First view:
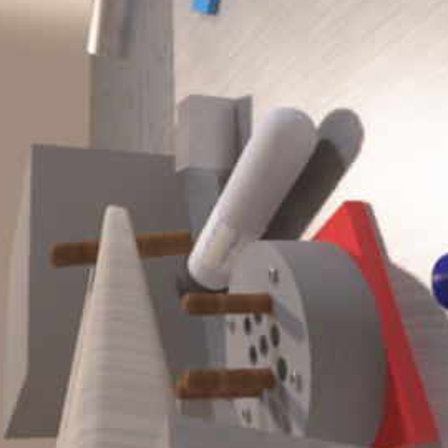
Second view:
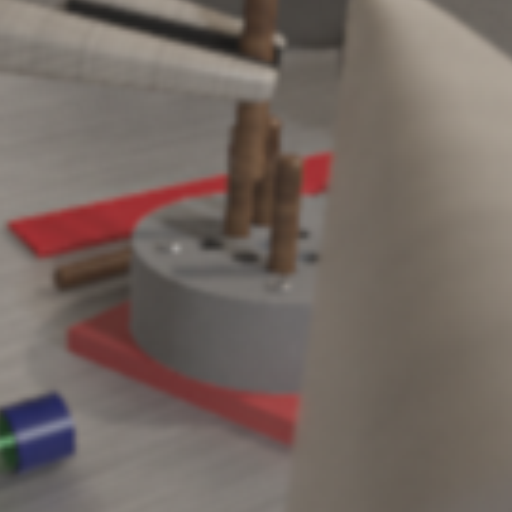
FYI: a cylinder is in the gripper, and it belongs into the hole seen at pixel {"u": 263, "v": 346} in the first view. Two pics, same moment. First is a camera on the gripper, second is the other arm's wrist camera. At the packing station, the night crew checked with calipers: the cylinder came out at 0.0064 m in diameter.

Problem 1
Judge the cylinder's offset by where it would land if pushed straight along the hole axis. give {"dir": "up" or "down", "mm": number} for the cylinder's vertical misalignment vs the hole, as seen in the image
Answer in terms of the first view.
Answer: {"dir": "up", "mm": 30.0}

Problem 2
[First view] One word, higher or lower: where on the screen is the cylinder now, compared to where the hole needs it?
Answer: higher

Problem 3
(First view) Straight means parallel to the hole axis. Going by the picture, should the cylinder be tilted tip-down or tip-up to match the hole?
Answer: tip-down

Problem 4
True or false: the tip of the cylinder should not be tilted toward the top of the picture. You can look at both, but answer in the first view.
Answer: True

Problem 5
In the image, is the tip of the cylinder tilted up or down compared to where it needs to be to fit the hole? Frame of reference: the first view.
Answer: up

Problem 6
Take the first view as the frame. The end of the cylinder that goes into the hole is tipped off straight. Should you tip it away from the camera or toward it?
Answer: away

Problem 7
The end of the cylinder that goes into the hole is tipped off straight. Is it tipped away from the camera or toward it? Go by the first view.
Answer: toward

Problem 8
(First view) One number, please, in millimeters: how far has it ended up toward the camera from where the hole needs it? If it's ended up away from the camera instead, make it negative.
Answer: +26.8 mm

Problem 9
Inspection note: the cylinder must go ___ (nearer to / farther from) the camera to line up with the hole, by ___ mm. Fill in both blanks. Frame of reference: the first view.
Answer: Farther from, 26.8 mm
